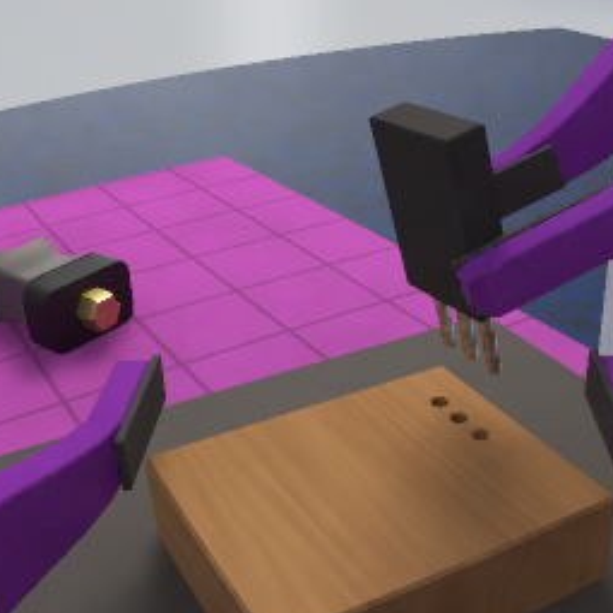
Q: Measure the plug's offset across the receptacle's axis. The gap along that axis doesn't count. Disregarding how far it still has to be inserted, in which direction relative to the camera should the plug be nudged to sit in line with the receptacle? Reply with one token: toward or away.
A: toward

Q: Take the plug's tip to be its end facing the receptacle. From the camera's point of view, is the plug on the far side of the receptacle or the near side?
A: The far side

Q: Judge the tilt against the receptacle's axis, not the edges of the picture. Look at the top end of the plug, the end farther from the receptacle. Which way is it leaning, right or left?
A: Left

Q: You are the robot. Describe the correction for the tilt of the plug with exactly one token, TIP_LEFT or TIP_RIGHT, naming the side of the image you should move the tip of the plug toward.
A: TIP_LEFT

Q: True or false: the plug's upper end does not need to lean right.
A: false

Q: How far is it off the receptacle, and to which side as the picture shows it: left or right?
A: 1 mm to the right

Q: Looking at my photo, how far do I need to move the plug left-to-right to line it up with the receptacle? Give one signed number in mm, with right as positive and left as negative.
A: -1 mm

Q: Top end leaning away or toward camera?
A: toward

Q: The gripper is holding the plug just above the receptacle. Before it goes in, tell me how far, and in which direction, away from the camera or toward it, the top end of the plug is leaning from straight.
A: 8 degrees, toward the camera

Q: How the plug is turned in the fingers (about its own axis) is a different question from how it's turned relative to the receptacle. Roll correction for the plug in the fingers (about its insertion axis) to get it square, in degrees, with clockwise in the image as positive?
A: 18°

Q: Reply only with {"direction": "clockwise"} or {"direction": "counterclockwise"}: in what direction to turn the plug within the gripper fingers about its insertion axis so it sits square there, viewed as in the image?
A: {"direction": "clockwise"}
